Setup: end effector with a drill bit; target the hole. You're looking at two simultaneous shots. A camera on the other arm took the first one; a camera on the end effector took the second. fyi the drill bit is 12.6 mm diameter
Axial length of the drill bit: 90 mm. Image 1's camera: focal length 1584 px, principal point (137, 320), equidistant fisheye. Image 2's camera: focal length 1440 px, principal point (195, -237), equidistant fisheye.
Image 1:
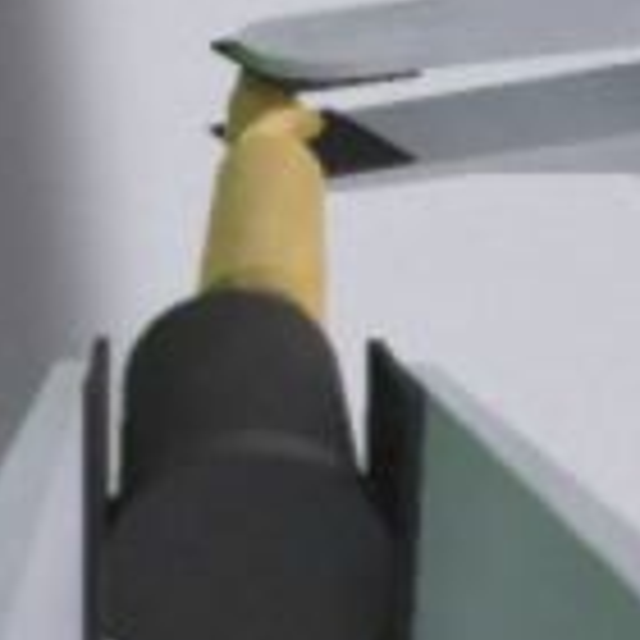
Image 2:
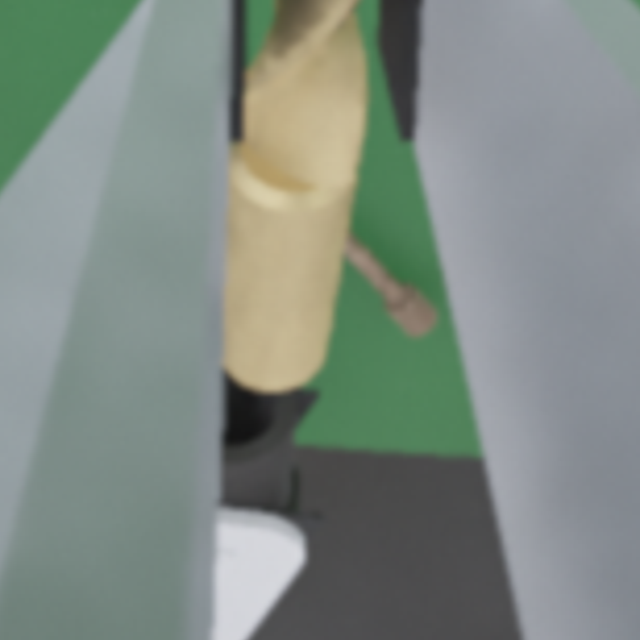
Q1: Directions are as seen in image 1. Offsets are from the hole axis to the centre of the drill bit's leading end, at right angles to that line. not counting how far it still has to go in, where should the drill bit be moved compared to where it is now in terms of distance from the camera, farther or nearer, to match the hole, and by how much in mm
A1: nearer, 5.2 mm
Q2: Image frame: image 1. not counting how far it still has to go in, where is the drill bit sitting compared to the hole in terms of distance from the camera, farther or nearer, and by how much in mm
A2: farther, 5.2 mm
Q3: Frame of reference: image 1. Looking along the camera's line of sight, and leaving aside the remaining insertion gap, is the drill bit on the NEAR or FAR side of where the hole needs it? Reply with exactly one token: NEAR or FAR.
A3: FAR
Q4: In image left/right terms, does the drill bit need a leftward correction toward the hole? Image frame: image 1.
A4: Yes
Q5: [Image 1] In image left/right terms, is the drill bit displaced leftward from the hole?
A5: No
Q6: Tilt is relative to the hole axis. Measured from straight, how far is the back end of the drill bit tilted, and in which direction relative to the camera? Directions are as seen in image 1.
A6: 2°, away from the camera
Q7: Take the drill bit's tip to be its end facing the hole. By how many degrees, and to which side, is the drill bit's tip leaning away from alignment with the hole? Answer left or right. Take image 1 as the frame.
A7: 5 degrees, left
